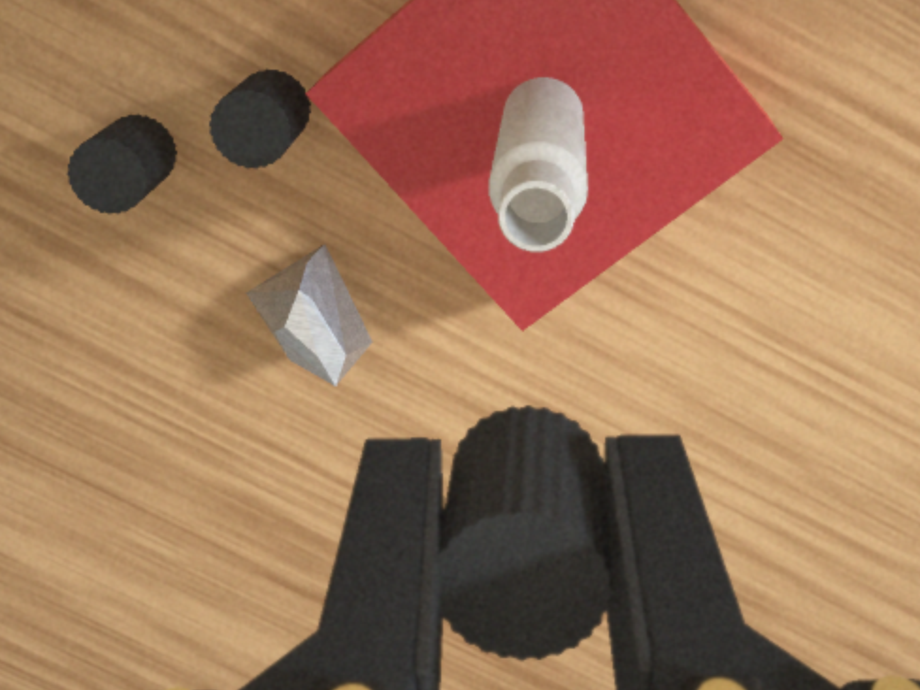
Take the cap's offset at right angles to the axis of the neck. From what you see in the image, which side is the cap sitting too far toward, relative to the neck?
The right
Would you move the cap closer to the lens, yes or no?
Yes
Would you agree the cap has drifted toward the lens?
No
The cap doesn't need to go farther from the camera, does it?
No, it doesn't.
